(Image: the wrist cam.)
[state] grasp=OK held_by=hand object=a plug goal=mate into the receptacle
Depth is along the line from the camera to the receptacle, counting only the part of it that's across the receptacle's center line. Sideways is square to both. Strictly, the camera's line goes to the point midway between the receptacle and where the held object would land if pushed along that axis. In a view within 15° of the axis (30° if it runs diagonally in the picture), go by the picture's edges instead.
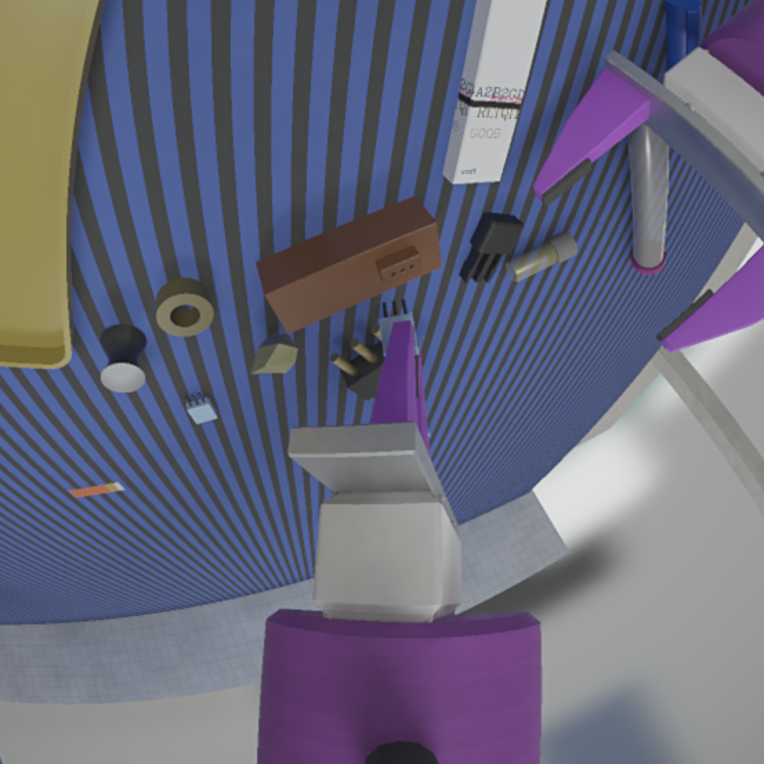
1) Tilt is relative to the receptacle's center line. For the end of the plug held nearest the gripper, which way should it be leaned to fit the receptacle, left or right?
right
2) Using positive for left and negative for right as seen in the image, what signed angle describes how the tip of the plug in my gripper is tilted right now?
-18°
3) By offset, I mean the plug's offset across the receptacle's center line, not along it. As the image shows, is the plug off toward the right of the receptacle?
No
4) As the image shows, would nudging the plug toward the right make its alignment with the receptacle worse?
No
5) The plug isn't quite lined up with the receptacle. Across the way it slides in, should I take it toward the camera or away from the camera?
toward
